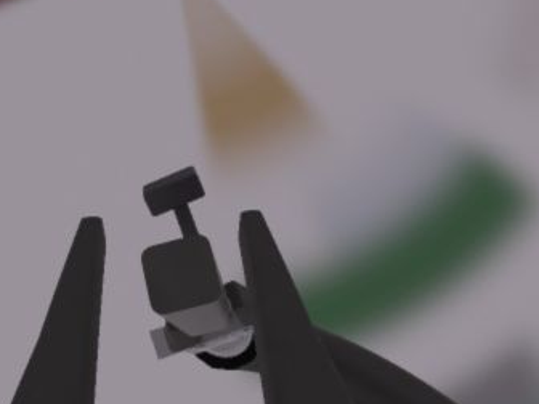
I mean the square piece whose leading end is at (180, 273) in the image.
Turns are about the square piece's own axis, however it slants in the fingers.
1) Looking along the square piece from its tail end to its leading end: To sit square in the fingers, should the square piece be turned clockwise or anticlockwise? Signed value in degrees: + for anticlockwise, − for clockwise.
-6.0

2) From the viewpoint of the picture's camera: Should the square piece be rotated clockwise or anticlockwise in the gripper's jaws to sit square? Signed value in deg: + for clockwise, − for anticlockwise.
-6.0

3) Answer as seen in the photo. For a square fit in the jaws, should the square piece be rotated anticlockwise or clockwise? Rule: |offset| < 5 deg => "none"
Anticlockwise
